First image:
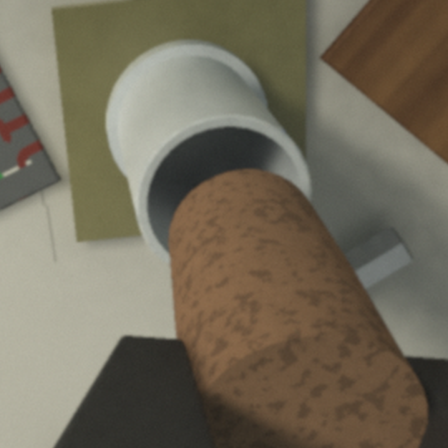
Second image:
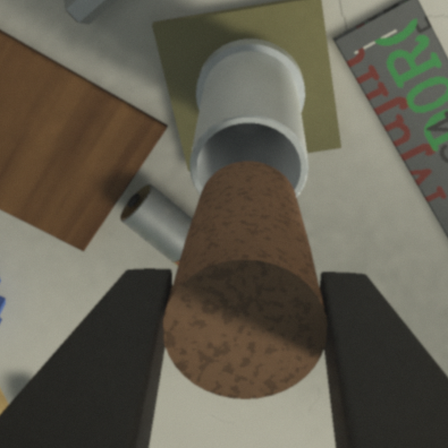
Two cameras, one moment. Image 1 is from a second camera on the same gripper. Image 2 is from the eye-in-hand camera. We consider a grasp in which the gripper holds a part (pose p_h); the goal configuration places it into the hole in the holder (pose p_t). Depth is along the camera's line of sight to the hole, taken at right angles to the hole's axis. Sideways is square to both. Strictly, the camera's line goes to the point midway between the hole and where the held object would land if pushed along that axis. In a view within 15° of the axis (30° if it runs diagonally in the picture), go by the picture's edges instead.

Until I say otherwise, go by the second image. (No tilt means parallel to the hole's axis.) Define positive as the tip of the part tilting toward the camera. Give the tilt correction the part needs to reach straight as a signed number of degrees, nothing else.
7
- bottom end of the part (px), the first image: (241, 235)
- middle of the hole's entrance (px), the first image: (223, 201)
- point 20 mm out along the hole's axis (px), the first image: (248, 253)
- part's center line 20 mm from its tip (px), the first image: (269, 317)
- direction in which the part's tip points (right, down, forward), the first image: [0.01, -0.53, 0.85]
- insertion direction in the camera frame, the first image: [0.00, -0.42, 0.91]
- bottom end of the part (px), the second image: (248, 206)
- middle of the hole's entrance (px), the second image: (249, 169)
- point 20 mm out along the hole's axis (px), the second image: (247, 220)
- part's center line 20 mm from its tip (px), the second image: (246, 257)
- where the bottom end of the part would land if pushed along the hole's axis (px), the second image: (249, 170)
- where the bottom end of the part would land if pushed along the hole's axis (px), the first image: (224, 199)
